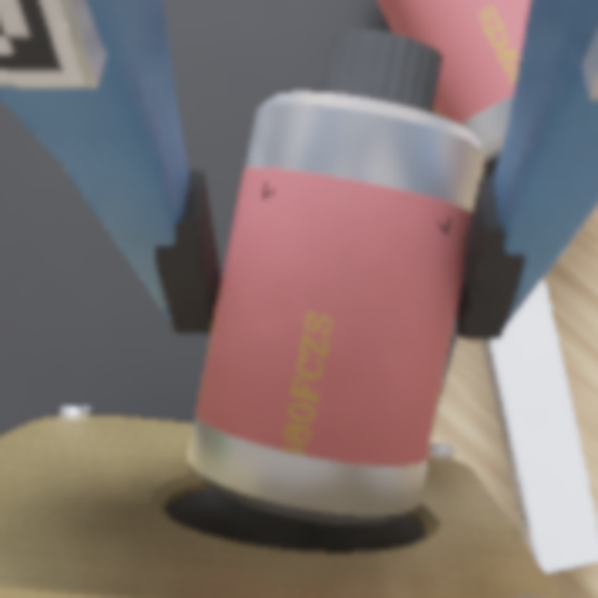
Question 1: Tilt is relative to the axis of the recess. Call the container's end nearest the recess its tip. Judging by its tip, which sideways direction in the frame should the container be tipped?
Right

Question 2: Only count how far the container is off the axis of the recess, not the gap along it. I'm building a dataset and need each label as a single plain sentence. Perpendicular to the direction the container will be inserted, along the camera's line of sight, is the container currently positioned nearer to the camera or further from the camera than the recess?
It is positioned further from the camera.

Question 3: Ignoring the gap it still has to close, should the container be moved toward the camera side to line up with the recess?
Yes
